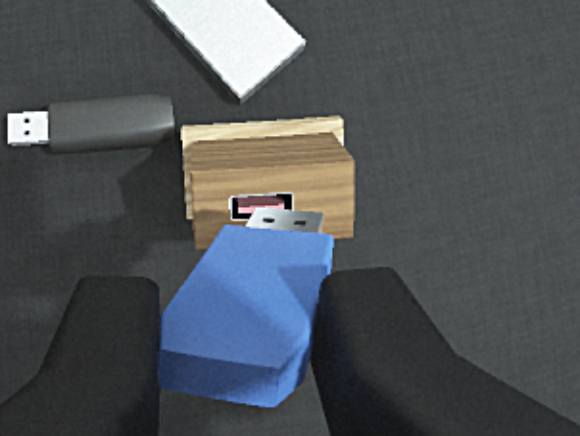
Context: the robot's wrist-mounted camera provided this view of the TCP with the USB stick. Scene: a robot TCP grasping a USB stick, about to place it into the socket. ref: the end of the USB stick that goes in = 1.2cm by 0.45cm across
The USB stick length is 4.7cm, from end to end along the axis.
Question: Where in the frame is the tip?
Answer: (289, 221)
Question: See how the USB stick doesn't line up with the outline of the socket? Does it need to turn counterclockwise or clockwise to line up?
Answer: counterclockwise
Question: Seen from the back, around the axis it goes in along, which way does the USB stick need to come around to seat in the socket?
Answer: Counterclockwise
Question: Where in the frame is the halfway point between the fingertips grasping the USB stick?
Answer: (238, 326)
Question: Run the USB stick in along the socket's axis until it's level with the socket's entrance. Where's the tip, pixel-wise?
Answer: (277, 185)
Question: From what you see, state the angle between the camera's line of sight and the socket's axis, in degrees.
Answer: 22
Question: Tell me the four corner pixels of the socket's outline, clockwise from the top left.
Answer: (231, 197), (291, 193), (292, 215), (231, 219)
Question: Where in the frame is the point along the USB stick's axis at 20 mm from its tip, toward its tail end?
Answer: (266, 272)
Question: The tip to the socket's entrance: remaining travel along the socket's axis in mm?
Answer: 19.2 mm
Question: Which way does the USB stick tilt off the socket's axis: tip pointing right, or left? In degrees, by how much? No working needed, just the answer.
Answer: 15° right
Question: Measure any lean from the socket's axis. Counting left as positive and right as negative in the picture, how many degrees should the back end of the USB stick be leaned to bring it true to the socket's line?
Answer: -15°
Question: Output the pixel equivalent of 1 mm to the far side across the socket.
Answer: 4.4
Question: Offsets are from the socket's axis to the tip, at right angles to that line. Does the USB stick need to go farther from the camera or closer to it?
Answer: Farther from the camera, by 3.6 mm.
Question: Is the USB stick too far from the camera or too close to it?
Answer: Too close to the camera, by 3.6 mm.
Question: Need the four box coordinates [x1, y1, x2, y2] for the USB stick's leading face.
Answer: [255, 206, 323, 235]
